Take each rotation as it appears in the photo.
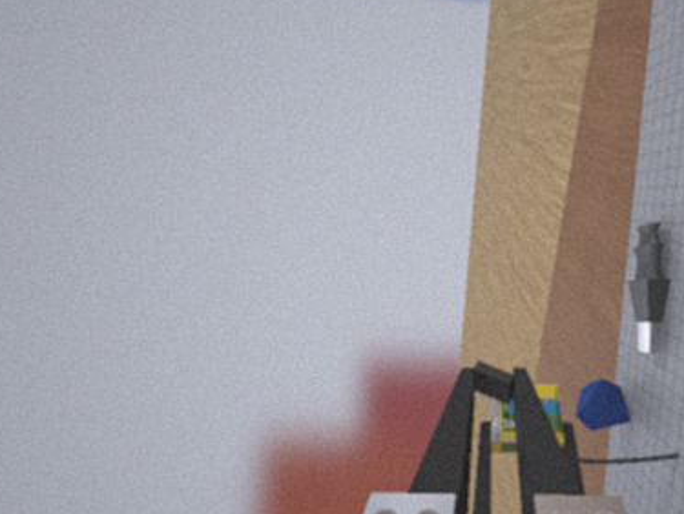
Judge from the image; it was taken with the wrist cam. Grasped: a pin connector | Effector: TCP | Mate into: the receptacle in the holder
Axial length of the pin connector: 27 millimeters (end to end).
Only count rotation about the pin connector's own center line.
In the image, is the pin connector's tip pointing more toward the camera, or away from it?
away
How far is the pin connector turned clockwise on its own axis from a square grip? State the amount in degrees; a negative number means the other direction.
+24.4
